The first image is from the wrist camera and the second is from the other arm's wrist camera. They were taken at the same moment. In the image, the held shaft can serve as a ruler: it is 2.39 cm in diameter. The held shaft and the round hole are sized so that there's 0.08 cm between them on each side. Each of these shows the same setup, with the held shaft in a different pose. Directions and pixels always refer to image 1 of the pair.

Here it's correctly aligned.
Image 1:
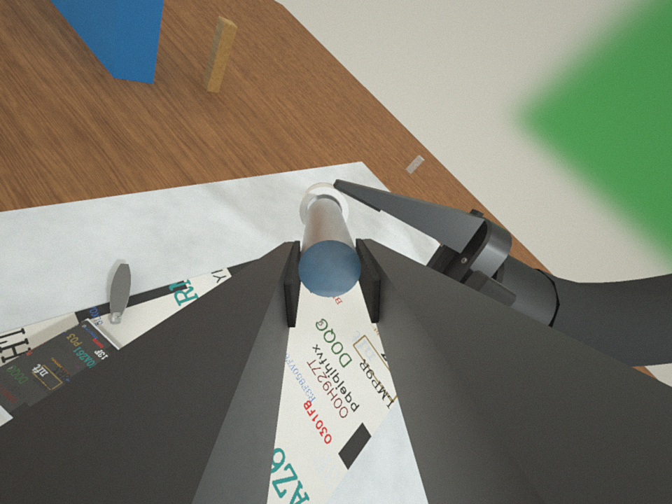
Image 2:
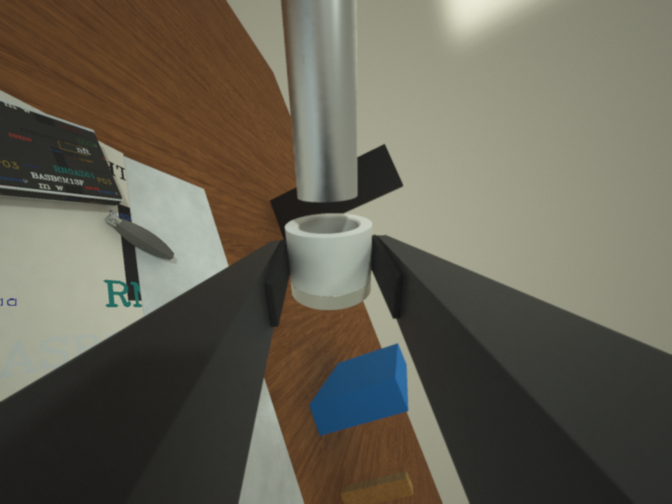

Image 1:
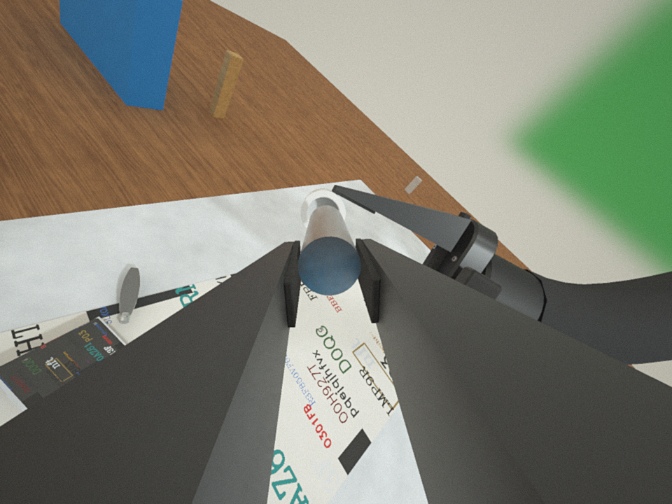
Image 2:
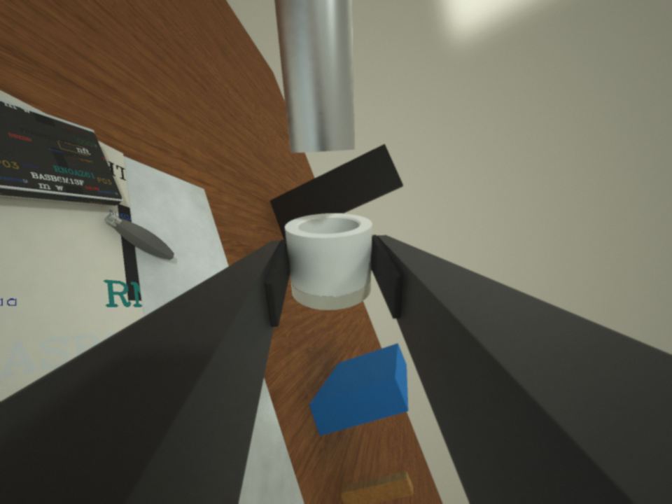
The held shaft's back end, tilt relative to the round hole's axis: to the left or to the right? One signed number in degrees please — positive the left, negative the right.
1
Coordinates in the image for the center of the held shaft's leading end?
[326, 222]
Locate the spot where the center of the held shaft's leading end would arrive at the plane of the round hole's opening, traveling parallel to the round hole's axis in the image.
[325, 216]

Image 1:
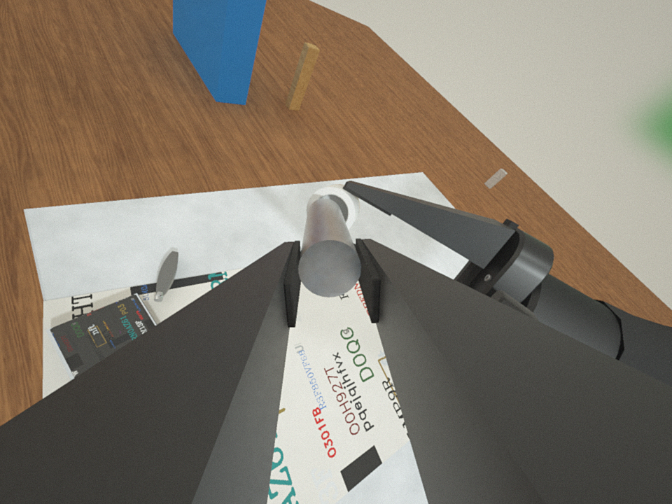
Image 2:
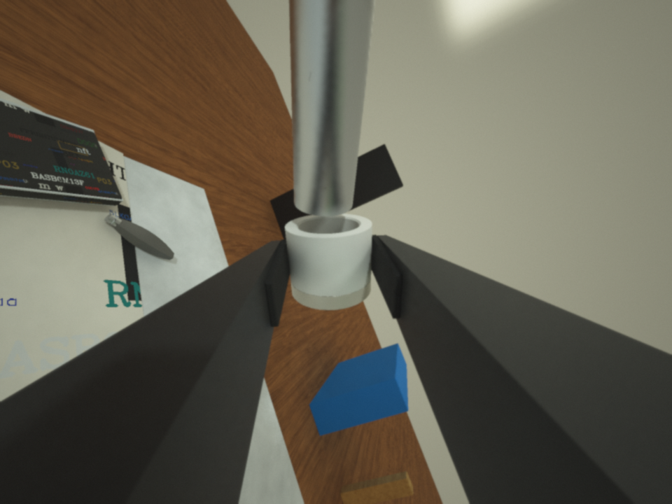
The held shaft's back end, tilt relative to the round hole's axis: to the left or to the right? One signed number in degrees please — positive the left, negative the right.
-15
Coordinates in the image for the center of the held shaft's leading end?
[324, 215]
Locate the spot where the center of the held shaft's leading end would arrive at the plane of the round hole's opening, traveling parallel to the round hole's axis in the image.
[327, 213]

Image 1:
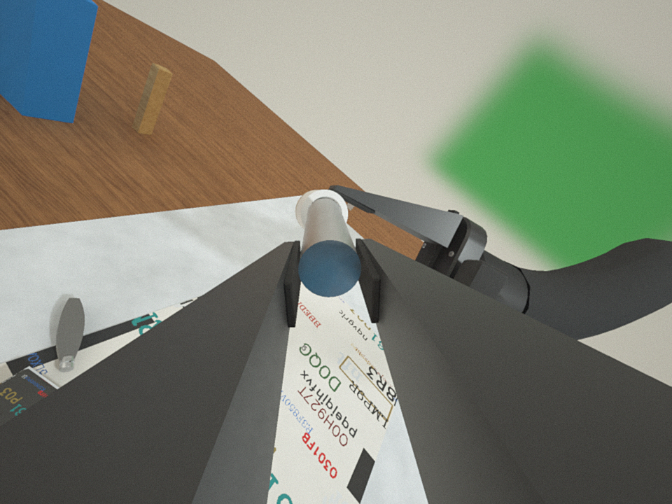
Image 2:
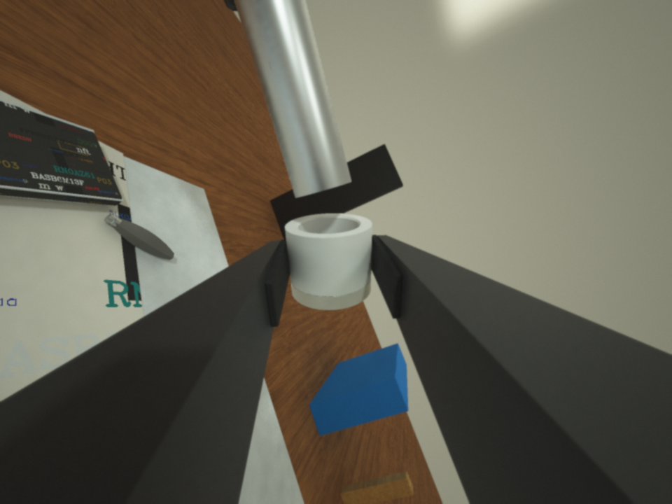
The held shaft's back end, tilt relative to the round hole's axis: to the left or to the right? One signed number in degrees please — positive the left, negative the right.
13
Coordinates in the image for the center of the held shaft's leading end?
[324, 215]
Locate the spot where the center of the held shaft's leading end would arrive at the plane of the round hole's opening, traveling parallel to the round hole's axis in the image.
[320, 214]

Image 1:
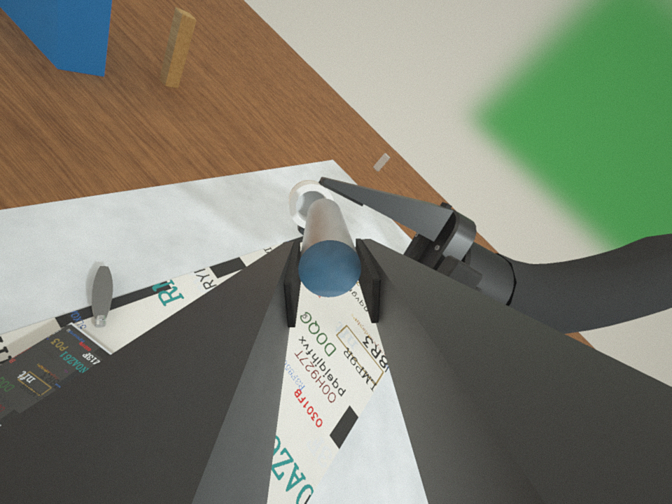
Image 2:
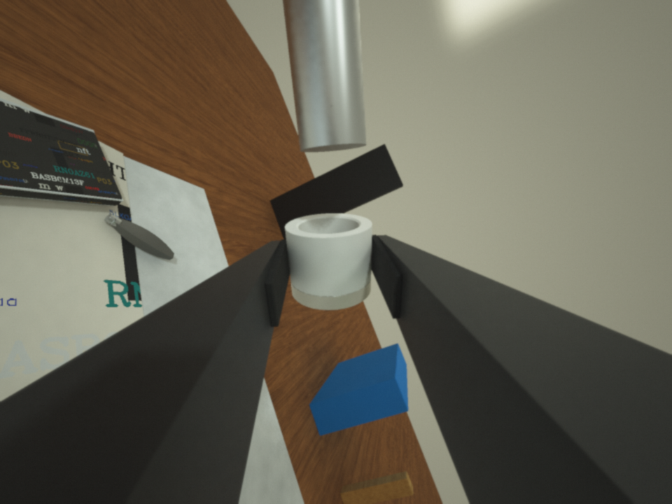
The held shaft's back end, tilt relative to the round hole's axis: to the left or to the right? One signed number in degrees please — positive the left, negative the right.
7
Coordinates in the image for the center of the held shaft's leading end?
[324, 215]
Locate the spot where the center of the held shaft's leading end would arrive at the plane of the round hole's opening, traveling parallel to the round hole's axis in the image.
[319, 207]

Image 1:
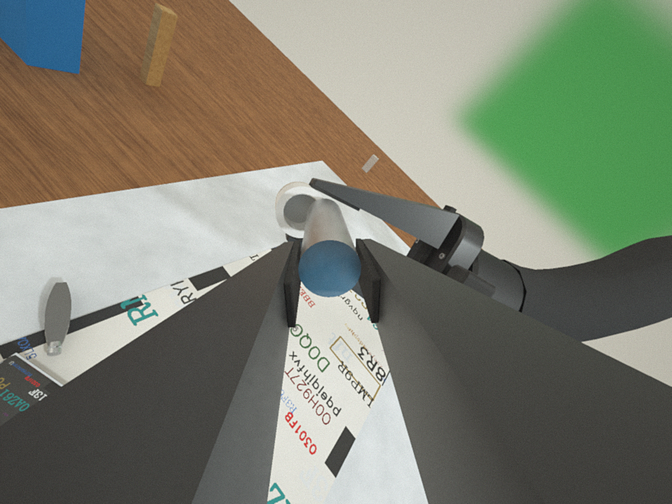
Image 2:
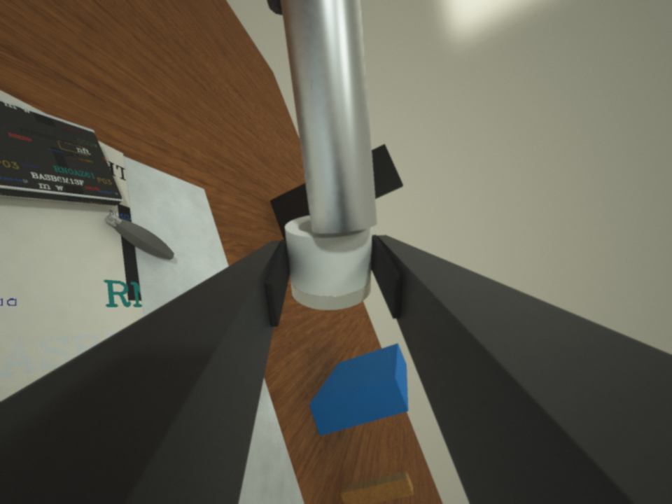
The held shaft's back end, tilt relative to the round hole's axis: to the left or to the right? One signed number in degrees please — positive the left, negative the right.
9
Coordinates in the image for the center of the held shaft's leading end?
[324, 215]
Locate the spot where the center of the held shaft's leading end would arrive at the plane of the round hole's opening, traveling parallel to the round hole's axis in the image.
[323, 214]
